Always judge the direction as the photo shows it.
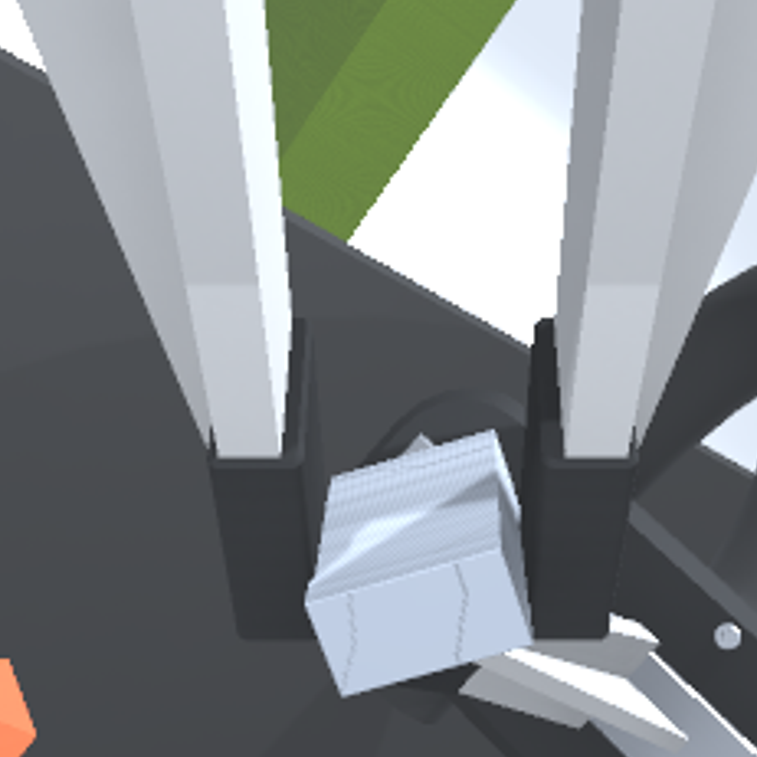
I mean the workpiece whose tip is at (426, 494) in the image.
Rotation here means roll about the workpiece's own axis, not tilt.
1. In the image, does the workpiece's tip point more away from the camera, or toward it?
Away

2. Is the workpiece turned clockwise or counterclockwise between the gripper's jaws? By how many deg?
Counterclockwise, 18°
